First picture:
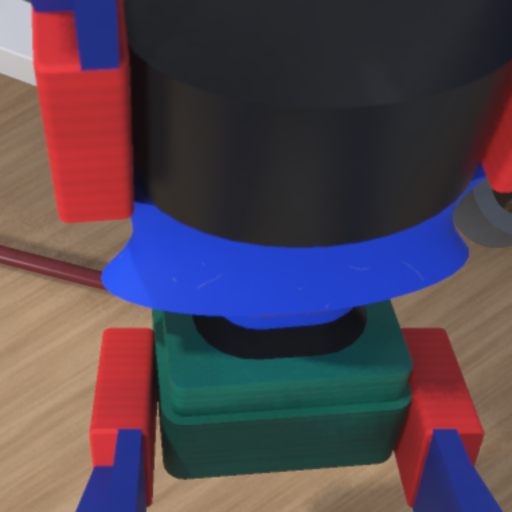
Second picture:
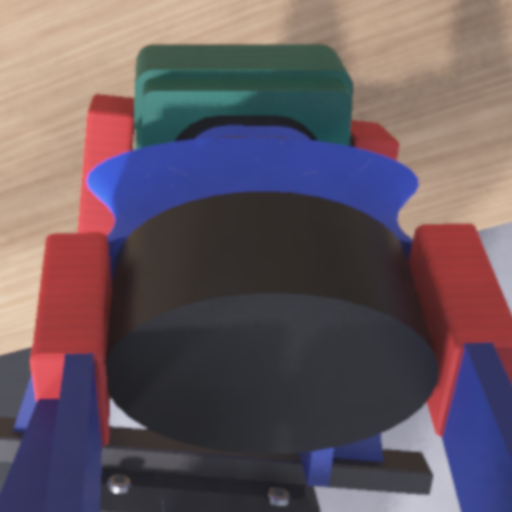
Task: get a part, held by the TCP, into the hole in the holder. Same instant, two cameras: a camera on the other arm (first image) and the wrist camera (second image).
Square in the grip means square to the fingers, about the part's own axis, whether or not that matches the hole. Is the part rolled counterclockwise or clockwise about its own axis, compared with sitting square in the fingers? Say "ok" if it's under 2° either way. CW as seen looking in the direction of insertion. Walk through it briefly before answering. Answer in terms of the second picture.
Across its tip, its midline runs from (185, 162) to (316, 164)
Square in the fingers, that would run from (185, 163) to (316, 163)
So it's rolled about 1° clockwise
Final answer: ok
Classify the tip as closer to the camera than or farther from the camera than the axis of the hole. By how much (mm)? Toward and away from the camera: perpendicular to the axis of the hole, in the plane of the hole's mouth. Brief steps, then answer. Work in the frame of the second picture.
The second picture: tip at (250, 163), hole at (245, 165)
The first picture: tip at (283, 286), hole at (279, 310)
Let g be the gap along the axis, d the offset away from the second picture's camera, and s the offset to the right in the second picture
s ≈ 1.1 mm
In the second picture it looks -0.2 mm out along the axis: 0.41 g + 0.91 d - 0.01 s = -0.2
In the first picture it looks 4.1 mm out along the axis: 0.68 g - 0.64 d + 0.36 s = 4.1
Solving: g = 3.7 mm, d = -1.9 mm
Final answer: 1.9 mm closer
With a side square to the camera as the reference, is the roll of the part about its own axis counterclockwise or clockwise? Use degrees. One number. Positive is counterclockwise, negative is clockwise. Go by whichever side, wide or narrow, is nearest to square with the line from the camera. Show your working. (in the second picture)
Across its tip, its midline runs from (185, 162) to (316, 164)
Square to the camera, that would run from (185, 169) to (316, 157)
So it's rolled about 7° clockwise
Final answer: -7
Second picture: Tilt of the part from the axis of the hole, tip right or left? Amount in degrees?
4° right
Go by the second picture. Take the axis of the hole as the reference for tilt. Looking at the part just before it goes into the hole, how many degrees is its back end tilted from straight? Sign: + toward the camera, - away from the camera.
-9°
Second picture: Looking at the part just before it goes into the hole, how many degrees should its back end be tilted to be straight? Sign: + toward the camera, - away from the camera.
+9°
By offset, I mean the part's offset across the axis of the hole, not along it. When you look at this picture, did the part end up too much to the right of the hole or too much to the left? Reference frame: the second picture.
right
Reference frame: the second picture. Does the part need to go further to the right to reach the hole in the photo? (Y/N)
N
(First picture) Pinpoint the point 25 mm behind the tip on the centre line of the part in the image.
(300, 183)
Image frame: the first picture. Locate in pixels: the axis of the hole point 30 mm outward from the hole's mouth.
(300, 163)
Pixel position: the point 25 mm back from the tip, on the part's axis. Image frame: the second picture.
(258, 249)
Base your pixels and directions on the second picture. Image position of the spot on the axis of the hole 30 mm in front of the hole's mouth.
(261, 242)
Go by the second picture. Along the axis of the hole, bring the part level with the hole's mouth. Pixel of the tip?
(249, 155)
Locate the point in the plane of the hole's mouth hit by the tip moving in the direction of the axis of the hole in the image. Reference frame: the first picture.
(281, 301)
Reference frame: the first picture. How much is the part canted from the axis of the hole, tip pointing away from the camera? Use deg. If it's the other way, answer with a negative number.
+10
